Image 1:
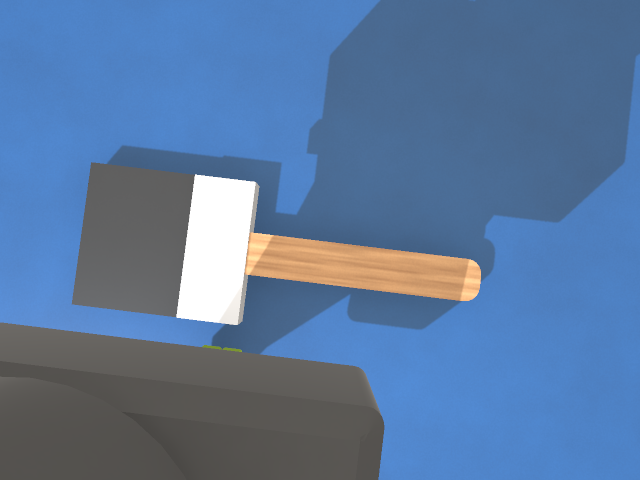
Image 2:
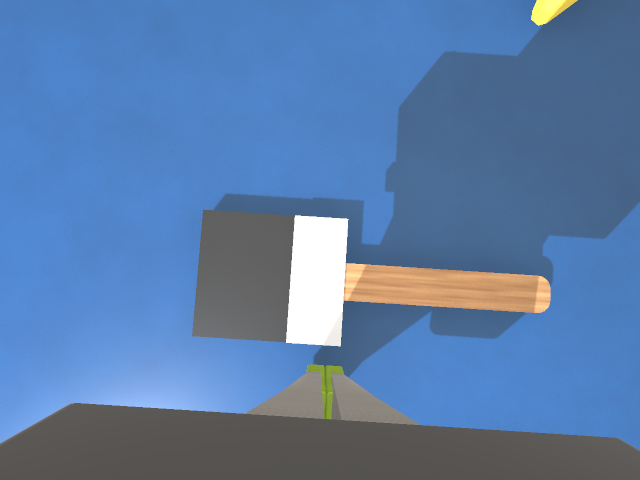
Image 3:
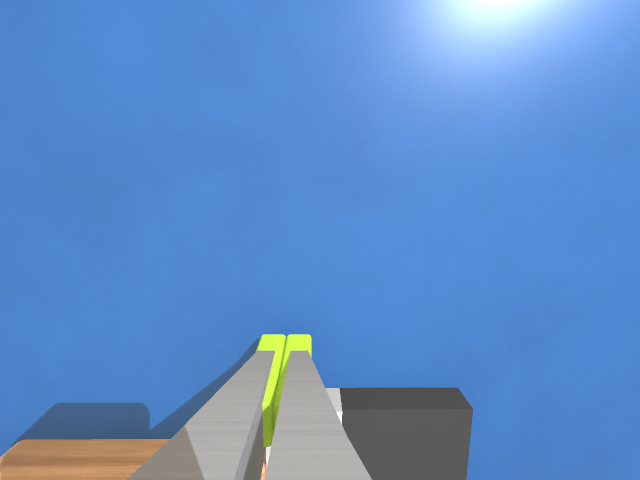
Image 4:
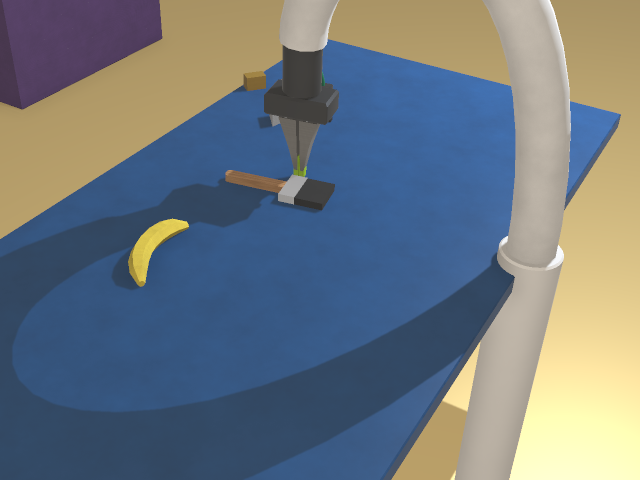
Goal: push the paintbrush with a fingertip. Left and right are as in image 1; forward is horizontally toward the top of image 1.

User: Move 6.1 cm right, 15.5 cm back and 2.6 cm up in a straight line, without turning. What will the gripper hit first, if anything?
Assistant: Nothing
